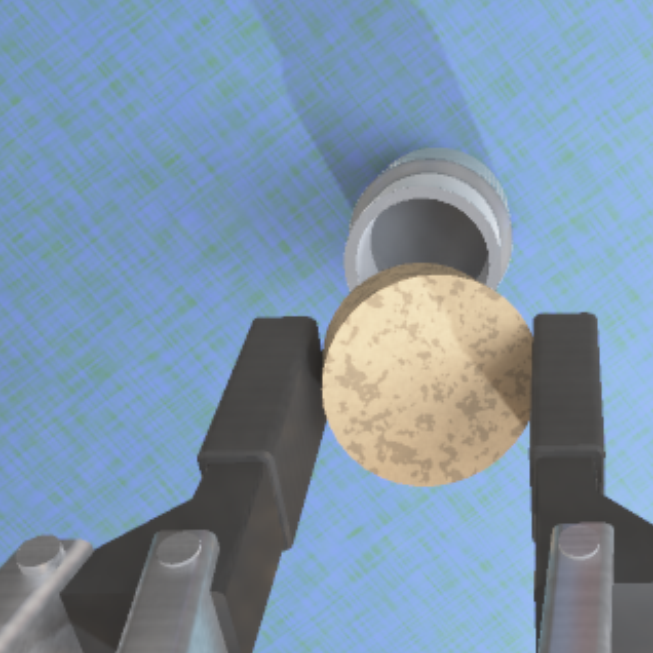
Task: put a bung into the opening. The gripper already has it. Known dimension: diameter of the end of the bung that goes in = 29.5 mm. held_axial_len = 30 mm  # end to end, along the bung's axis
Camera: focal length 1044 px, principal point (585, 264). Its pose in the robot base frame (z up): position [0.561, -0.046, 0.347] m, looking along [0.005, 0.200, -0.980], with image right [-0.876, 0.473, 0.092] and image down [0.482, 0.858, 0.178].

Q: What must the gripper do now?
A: Swing the bung's back end 12 degrees left, pivoting on its leading end. Shift the bung 0.9 mm left. Then slide it straight in.
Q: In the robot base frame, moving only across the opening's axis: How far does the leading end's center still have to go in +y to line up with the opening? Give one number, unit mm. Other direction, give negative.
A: -0.8
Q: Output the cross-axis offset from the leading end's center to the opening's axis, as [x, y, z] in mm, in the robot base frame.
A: [0.6, -0.8, 0.0]
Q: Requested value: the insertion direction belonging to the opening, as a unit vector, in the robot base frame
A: [0.00, 0.00, -1.00]
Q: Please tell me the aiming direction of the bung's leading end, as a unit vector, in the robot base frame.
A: [0.18, -0.10, -0.98]
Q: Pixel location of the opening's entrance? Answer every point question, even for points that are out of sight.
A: (423, 263)
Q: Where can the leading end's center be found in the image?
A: (406, 333)
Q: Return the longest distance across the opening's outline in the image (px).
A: 133 px
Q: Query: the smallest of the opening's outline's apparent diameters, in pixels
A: 129 px
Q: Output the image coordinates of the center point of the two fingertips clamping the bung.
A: (429, 361)
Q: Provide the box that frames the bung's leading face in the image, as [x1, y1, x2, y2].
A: [339, 268, 470, 396]
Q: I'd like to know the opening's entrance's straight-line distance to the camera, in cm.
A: 24.3 cm
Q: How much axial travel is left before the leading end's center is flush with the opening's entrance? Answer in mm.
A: Unclear from nearly end-on: about 53 to 79 mm. A look from the side would settle it.
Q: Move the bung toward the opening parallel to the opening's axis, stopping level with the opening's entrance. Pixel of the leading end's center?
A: (427, 265)
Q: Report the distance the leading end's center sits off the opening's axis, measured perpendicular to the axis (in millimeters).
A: 1.0 mm
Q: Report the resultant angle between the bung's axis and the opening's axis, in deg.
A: 12 degrees
